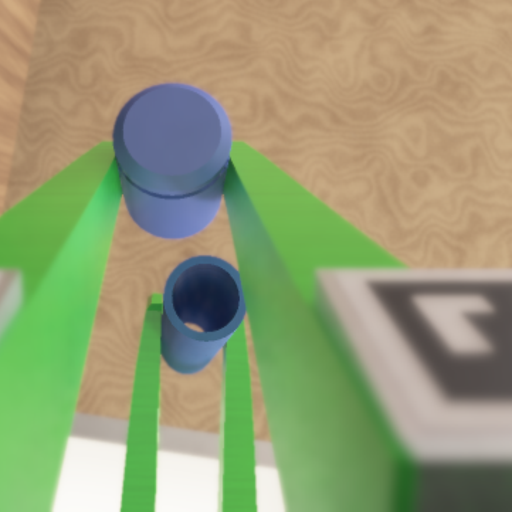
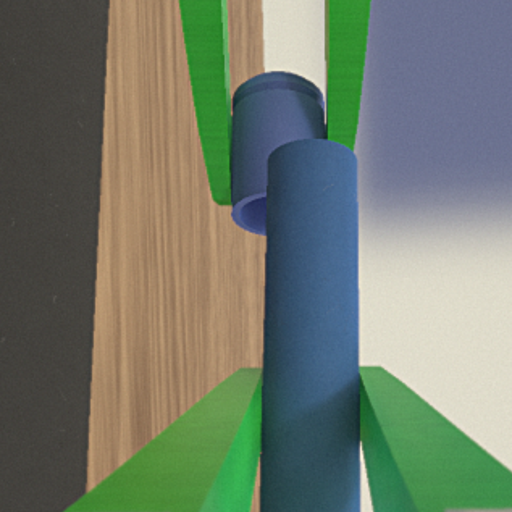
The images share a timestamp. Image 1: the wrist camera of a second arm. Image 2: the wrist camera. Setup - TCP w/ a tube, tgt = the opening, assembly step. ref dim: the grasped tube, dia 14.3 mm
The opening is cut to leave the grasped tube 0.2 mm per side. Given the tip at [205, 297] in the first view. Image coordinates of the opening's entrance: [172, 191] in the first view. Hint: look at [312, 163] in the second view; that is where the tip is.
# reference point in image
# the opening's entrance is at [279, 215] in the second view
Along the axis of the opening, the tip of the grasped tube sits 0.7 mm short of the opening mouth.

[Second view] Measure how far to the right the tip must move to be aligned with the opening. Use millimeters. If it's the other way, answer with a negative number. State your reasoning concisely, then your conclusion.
Tip at [312, 163], opening at [279, 215]
Gap along the axis ≈ 0.7 mm
Pushed straight in, it lands at [312, 159]
Its miss has a component of 33.6 px to the right
Scale that way ≈ 5.86 px/mm
Offset = 33.6 / 5.86 = 5.7 mm
Final answer: -5.7

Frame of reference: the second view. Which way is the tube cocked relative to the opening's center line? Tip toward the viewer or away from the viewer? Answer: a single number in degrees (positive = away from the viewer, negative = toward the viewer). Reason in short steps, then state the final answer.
If it were straight, the tube would be seen about 59° from end-on
It's seen about 60° from end-on
Its back end leans 60 - 59 = 1° away from the viewer, so its tip points toward the viewer
Final answer: -1

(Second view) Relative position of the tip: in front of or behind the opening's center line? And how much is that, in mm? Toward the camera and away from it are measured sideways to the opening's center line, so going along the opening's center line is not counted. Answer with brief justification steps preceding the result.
The second view: tip at [312, 163], opening at [279, 215]
The first view: tip at [205, 297], opening at [172, 191]
Let g be the gap along the axis, d the offset away from the second view's camera, and s the offset to the right in the second view
s ≈ 5.7 mm
In the second view it looks -8.0 mm out along the axis: 0.89 g + 0.46 d - 0.01 s = -8.0
In the first view it looks 17.7 mm out along the axis: 0.35 g - 0.94 d + 0.02 s = 17.7
Solving: g = 0.6 mm, d = -18.5 mm
Final answer: in front, 18.5 mm

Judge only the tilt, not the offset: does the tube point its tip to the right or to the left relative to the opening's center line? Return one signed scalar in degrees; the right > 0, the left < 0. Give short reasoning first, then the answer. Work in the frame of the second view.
Tip at [312, 163]
50 mm back along its center line: [310, 480]
If it were straight, that would be at [320, 480]
The difference has a component of 10.5 px to the left
At about 7.09 px/mm, that's 10.5 / 7.09 = 1.5 mm
Its back end leans asin(1.5 / 50) = 2° that way, so its tip points to the right
Final answer: 2

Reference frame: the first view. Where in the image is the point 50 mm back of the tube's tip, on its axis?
[190, 336]

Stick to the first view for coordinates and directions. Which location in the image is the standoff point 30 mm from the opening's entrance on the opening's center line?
[173, 239]

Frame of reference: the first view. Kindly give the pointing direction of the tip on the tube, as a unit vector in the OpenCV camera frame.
[0.03, -0.42, -0.91]

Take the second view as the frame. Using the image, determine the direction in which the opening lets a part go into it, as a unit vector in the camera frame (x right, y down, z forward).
[-0.02, -0.96, 0.27]

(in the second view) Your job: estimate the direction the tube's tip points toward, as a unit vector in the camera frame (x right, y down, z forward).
[0.01, -0.97, 0.25]

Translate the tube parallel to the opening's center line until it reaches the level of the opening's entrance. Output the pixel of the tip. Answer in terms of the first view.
[205, 296]
